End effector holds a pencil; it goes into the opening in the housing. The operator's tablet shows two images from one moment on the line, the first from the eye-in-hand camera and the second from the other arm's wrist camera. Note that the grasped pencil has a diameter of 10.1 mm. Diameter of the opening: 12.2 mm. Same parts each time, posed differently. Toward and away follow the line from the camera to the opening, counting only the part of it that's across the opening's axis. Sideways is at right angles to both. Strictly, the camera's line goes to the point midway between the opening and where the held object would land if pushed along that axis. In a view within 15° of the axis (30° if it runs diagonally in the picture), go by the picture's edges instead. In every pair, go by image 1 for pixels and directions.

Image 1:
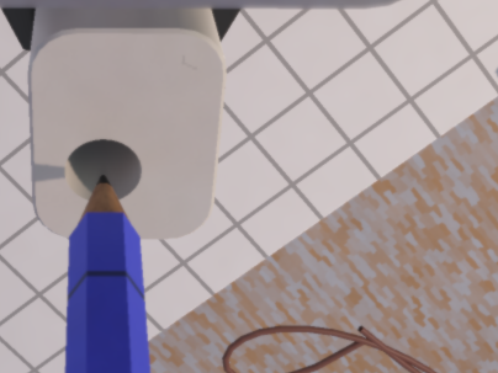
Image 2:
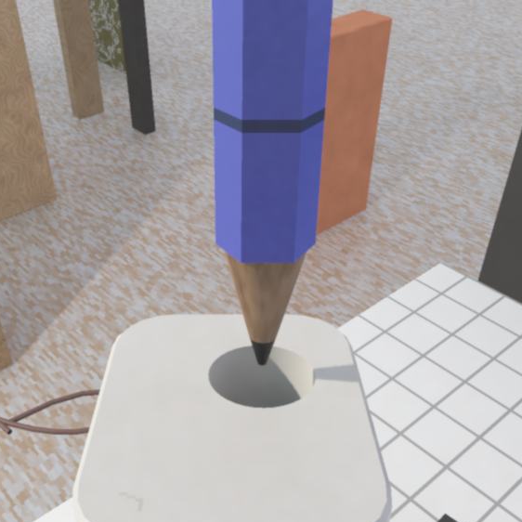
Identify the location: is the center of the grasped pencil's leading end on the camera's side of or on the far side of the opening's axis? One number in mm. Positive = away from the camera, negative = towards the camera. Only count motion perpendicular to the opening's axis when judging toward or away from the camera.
0.0

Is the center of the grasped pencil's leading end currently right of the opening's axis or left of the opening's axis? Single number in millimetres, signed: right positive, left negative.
0.0
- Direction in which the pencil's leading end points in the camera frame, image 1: [0.00, -0.53, 0.85]

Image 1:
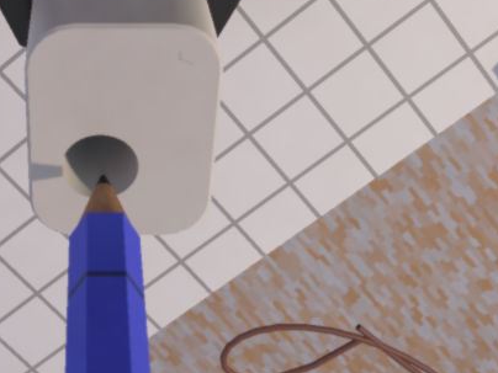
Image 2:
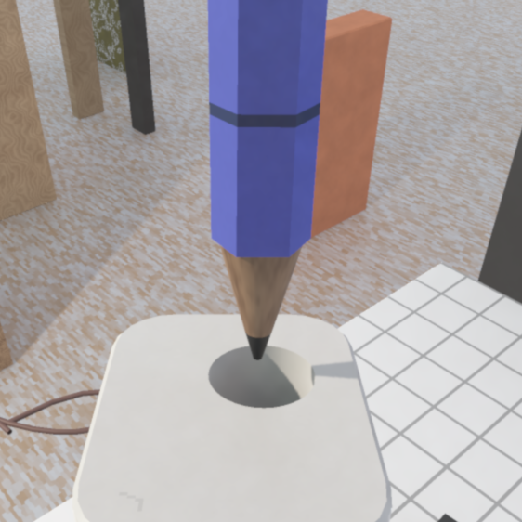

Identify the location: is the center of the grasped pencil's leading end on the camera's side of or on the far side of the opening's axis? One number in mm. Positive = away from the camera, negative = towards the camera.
0.6

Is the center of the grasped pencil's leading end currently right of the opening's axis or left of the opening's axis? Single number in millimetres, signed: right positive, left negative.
0.5
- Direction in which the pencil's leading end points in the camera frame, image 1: [0.00, -0.53, 0.85]

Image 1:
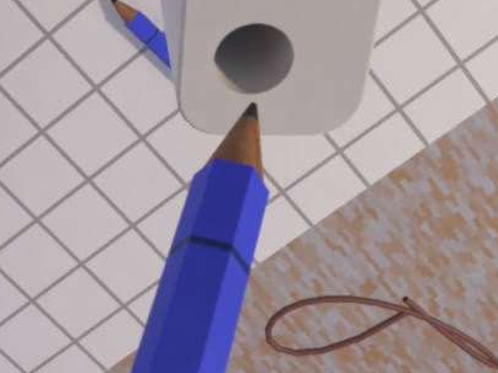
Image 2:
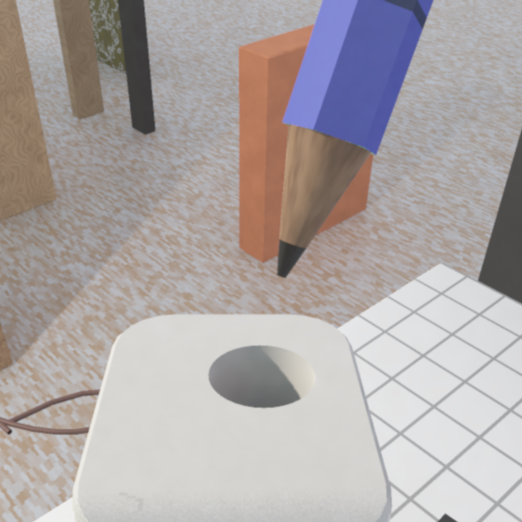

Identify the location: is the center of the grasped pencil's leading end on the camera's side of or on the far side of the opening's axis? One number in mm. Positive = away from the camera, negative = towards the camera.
0.2

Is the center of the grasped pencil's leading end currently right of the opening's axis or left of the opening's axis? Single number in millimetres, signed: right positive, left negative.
-2.0
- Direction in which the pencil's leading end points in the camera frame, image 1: [0.31, -0.72, 0.62]
